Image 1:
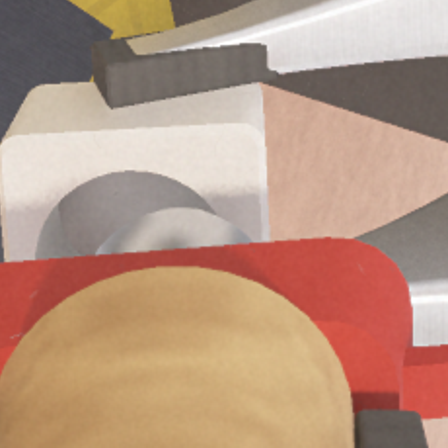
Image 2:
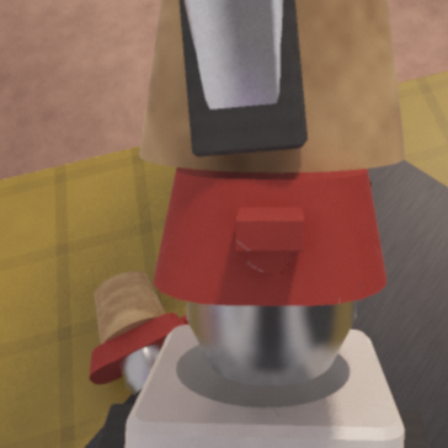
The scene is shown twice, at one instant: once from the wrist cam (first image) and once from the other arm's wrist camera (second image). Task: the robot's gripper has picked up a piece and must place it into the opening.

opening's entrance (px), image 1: [133, 263]
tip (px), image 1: [178, 269]
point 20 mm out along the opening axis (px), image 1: [115, 352]
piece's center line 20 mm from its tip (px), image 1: [175, 367]
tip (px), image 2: [271, 355]
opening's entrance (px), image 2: [263, 365]
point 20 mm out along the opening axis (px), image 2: [268, 240]
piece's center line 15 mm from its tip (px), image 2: [272, 256]
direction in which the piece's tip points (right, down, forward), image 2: [-0.01, 1.00, -0.01]
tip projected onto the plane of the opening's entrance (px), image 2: [270, 384]
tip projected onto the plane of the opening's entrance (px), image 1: [180, 252]
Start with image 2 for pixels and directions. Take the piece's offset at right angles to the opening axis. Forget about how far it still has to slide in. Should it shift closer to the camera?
No
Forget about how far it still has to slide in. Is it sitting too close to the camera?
Yes
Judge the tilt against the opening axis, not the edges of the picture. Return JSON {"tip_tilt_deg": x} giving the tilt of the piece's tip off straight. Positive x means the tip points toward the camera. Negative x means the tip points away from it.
{"tip_tilt_deg": -2.2}
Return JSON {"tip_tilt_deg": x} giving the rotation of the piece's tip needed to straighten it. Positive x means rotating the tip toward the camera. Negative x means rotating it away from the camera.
{"tip_tilt_deg": 2.2}
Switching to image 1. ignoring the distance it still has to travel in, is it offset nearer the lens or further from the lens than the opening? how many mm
nearer the lens, 3 mm
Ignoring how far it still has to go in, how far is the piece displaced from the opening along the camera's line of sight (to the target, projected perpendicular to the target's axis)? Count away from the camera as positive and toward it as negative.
-3 mm
